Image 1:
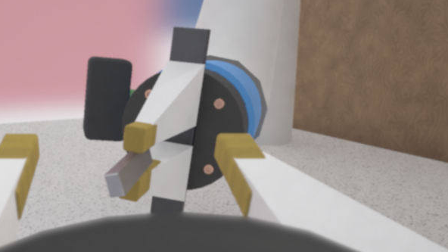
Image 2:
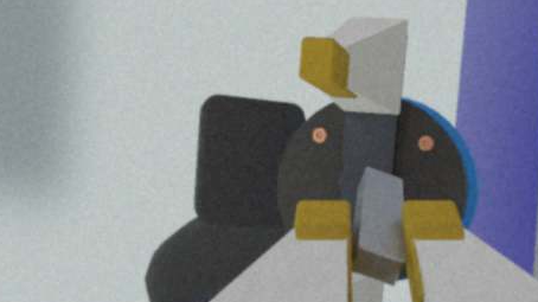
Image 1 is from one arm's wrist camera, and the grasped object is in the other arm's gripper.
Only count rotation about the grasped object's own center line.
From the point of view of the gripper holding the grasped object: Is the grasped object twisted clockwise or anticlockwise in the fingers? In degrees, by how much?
20° clockwise
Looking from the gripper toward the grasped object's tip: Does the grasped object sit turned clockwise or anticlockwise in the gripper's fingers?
Clockwise
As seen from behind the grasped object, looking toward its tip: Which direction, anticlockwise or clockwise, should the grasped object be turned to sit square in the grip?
Anticlockwise
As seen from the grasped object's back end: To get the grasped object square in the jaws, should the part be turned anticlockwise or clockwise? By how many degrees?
20° anticlockwise
